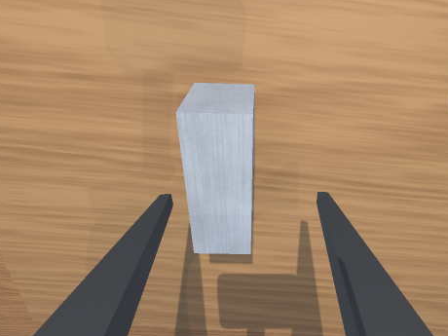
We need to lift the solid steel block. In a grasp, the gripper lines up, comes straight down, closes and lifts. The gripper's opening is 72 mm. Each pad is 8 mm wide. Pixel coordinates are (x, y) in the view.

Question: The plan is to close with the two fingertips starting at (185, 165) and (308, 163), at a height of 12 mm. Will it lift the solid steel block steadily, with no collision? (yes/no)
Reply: yes
